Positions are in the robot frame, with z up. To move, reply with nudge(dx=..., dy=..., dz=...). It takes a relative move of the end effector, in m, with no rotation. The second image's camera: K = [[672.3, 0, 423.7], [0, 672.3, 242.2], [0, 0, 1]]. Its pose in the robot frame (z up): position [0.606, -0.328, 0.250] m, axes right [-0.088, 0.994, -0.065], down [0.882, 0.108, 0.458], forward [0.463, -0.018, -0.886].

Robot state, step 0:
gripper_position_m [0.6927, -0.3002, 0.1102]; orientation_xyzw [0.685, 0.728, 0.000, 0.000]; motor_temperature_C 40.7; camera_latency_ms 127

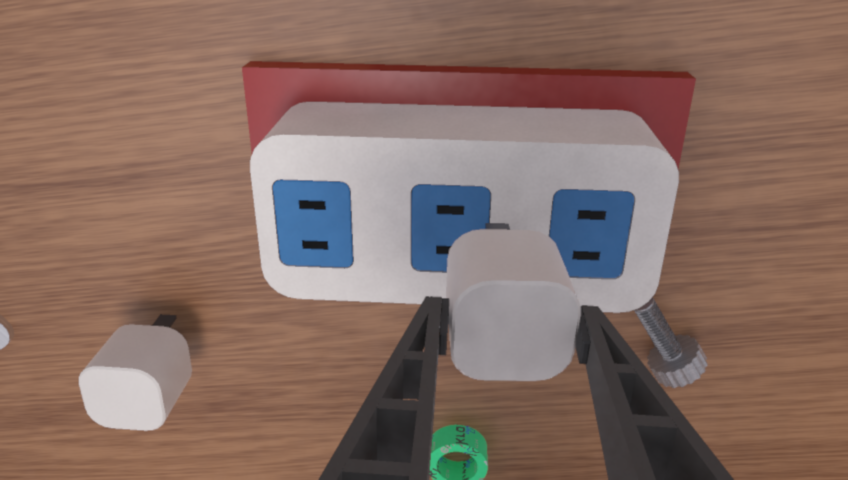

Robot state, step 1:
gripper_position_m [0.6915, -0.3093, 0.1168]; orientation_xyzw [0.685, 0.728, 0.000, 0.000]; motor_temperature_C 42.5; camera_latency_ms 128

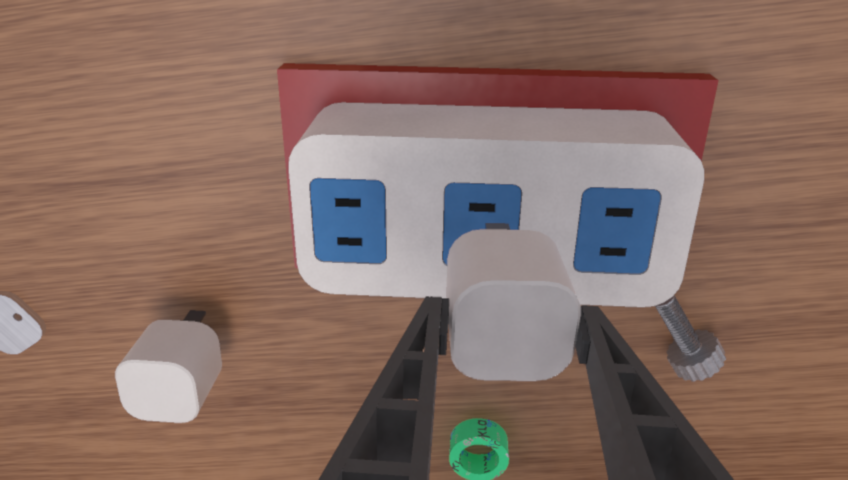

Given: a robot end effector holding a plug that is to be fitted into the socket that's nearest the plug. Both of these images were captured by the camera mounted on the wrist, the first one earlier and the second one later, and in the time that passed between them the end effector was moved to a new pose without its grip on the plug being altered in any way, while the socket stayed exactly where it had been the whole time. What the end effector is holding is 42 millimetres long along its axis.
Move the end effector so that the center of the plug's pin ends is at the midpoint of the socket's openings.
nudge(dx=0.0006, dy=-0.0036, dz=-0.0120)
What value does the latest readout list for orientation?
[0.685, 0.728, 0.000, 0.000]
